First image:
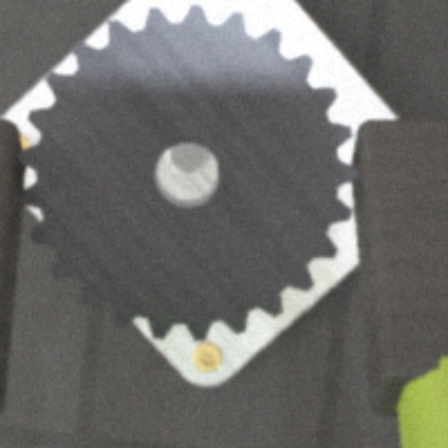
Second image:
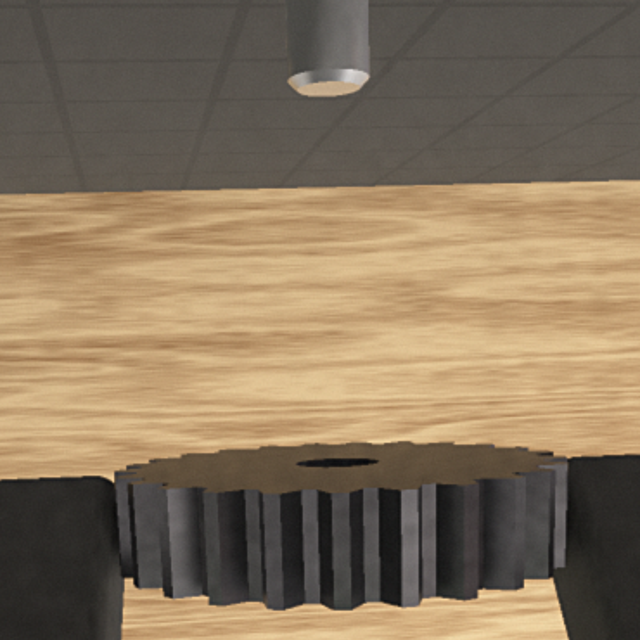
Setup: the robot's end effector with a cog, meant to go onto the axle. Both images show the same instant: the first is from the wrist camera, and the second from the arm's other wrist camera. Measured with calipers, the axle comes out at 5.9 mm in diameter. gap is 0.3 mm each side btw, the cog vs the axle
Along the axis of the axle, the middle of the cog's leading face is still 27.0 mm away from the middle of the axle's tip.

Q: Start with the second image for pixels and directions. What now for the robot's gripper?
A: It's lined up and straight, so slide it straight on.
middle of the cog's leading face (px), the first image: [187, 170]
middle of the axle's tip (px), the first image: [187, 155]
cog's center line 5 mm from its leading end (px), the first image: [187, 173]
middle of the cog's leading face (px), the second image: [337, 462]
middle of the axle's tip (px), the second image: [328, 89]
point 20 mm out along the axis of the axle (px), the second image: [335, 371]
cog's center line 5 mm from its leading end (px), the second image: [338, 526]
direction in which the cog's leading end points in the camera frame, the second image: [-0.04, -0.98, -0.21]
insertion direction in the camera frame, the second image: [-0.04, -0.98, -0.21]
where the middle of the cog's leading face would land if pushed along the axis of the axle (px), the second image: [328, 88]
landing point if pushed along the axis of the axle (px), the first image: [187, 155]
